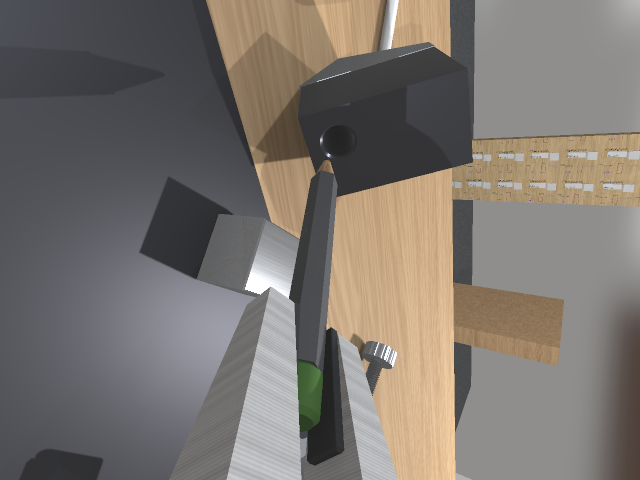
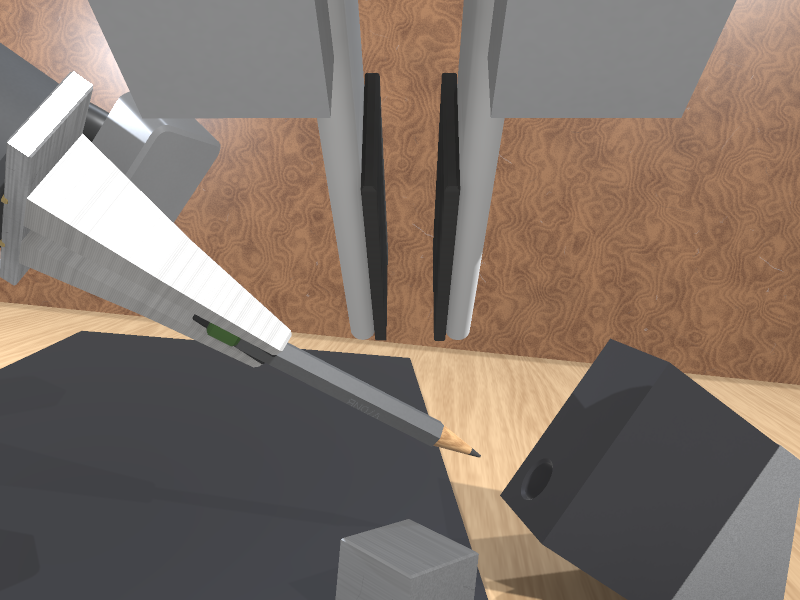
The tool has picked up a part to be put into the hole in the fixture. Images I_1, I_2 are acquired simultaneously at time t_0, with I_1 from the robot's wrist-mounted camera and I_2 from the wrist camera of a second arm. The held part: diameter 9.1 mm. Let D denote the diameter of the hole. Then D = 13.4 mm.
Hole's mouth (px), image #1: (338, 142)
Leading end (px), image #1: (327, 157)
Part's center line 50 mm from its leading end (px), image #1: (315, 245)
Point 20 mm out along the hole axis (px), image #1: (341, 162)
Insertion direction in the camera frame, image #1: [-0.02, -0.58, 0.82]
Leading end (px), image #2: (480, 456)
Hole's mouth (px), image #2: (536, 478)
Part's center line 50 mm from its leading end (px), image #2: (348, 389)
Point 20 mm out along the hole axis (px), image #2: (489, 447)
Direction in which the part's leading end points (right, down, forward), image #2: [0.84, 0.47, 0.27]
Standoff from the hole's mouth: 19.5 mm
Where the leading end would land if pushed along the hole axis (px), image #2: (525, 486)
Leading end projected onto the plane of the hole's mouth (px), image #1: (326, 138)

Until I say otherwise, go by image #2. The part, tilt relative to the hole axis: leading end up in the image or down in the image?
Up

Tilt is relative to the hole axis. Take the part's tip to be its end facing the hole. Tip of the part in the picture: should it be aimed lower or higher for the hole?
lower

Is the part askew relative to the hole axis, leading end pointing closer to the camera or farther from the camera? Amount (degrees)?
Farther, 1°

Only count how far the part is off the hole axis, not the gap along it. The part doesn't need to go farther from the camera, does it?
No, it doesn't.

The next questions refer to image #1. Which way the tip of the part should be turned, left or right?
It should be turned to the left.
